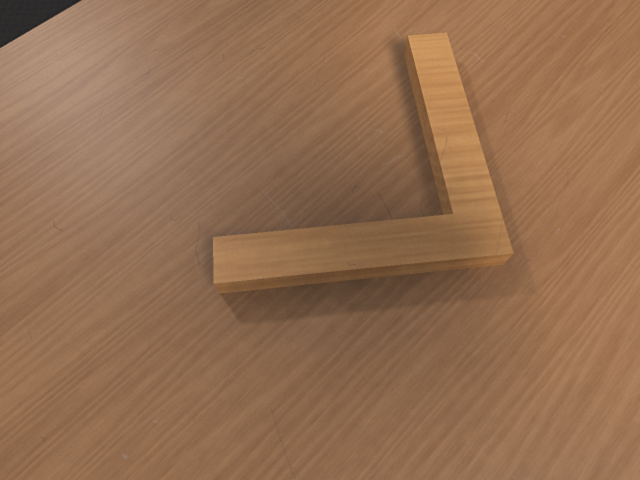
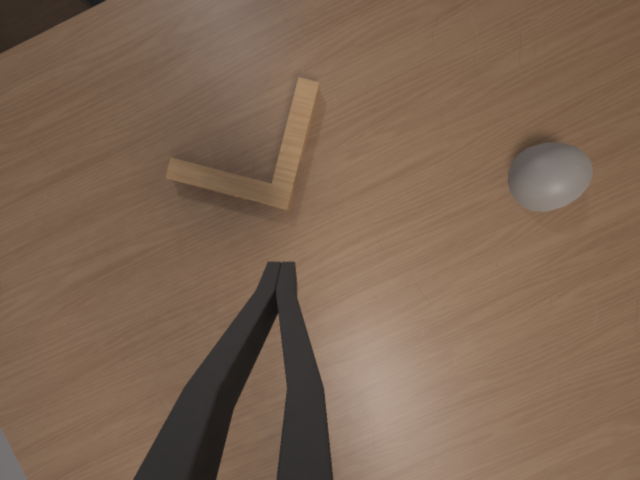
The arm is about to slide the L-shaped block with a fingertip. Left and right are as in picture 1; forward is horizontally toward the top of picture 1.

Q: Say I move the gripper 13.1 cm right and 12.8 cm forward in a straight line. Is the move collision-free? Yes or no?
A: Yes
